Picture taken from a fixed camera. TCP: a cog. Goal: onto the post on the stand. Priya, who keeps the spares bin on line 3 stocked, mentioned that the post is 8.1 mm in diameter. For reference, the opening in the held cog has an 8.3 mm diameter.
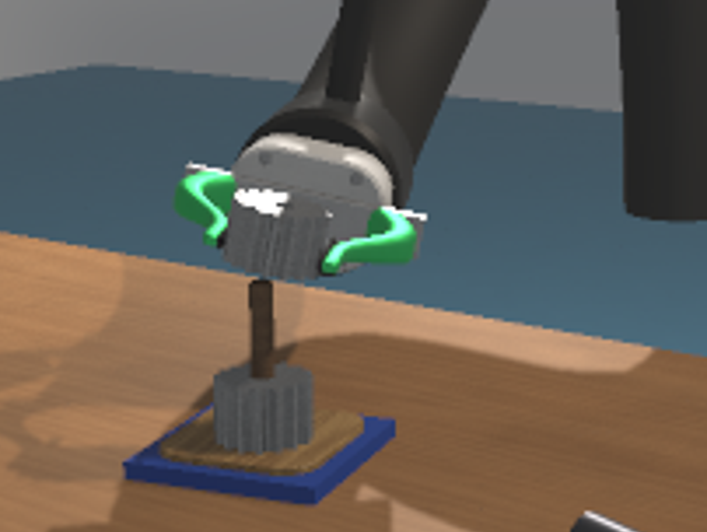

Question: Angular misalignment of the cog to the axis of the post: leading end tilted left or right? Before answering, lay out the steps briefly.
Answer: Leading end at x=270, y=265
20 mm back along its center line: x=281, y=206
If it were straight, that would be at x=269, y=205
The difference has a component of 12.4 px right
At about 3.03 px/mm, that's 12.4 / 3.03 = 4.1 mm
Its top leans asin(4.1 / 20) = 12° that way, so its leading end points left
=> left
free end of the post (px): x=260, y=281
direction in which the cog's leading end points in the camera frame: [-0.19, 0.98, 0.11]
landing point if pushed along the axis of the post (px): x=270, y=279
